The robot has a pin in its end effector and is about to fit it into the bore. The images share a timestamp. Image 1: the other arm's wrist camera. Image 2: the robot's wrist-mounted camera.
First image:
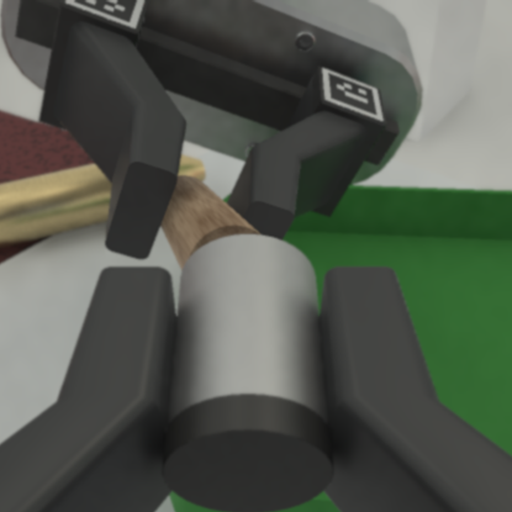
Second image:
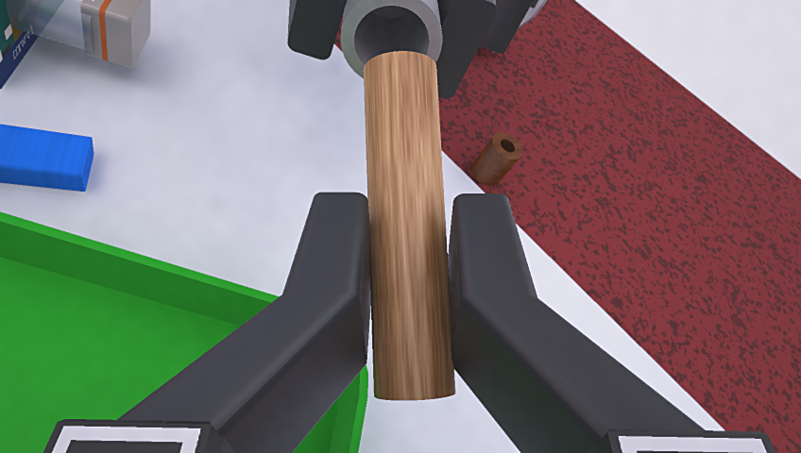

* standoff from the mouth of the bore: 5 mm
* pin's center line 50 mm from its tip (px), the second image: (412, 338)
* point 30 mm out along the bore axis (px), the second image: (393, 140)
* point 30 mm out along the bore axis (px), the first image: (247, 160)
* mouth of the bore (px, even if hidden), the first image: (247, 284)
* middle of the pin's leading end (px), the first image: (232, 270)
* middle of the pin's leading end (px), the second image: (399, 69)
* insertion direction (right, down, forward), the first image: [0.00, 0.73, -0.68]
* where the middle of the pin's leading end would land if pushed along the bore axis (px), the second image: (399, 55)
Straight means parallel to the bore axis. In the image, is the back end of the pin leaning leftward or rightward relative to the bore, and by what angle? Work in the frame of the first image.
Leftward, 12°
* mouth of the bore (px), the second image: (391, 42)
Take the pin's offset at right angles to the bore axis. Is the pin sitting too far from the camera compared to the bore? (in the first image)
Yes
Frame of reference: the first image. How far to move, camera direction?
2 mm toward the camera.
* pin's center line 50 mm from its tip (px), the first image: (188, 212)
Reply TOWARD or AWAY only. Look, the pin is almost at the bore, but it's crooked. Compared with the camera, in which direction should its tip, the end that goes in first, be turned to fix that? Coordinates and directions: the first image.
AWAY
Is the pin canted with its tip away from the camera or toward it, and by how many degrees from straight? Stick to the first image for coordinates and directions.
Tip toward the camera, 30°
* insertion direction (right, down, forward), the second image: [-0.02, -0.74, 0.67]
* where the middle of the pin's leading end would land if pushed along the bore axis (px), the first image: (231, 294)
